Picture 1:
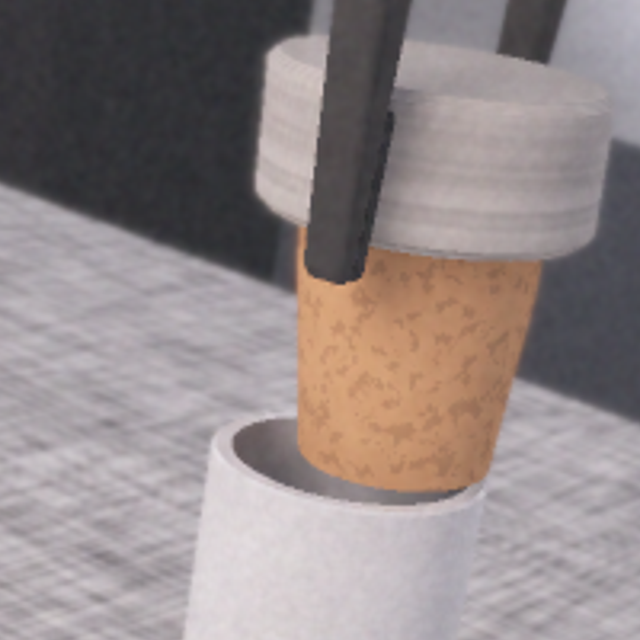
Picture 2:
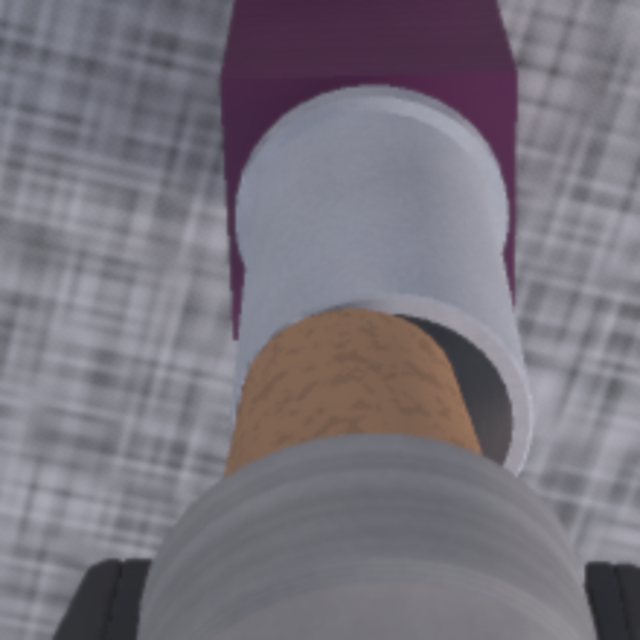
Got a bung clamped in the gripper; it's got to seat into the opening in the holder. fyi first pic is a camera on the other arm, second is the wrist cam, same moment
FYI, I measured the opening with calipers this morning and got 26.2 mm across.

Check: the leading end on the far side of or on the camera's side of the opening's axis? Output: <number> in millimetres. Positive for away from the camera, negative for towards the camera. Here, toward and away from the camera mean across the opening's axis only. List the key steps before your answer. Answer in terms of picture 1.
Picture 1: leading end at (394, 454), opening at (351, 458)
Picture 2: leading end at (349, 401), opening at (382, 428)
Let g be the gap along the axis, d the offset away from picture 1's camera, and s the offset to the right in picture 1
s ≈ 4.6 mm
In picture 1 it looks 1.2 mm out along the axis: 0.94 g + 0.33 d = 1.2
In picture 2 it looks -3.1 mm across the axis (right is positive): -0.96 d - 0.29 s = -3.1
Solving: g = 0.6 mm, d = 1.8 mm
Final answer: +1.8

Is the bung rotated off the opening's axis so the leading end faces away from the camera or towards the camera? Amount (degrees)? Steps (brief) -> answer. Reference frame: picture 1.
Leading end at (394, 454)
30 mm back along its center line: (429, 188)
If it were straight, that would be at (441, 189)
The difference has a component of 1.1 px towards the camera
At about 1.82 px/mm, that's 1.1 / 1.82 = 0.6 mm
Its back end leans asin(0.6 / 30) = 1° that way, so its leading end points away from the camera
Final answer: away, 1°

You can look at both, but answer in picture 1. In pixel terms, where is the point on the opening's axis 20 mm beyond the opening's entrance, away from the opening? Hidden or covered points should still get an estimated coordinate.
(381, 283)

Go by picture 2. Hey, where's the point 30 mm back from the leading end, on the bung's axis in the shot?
(365, 634)

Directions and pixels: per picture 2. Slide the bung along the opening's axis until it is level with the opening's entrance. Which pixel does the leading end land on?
(349, 397)

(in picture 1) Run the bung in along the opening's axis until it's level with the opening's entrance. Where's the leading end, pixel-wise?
(393, 460)
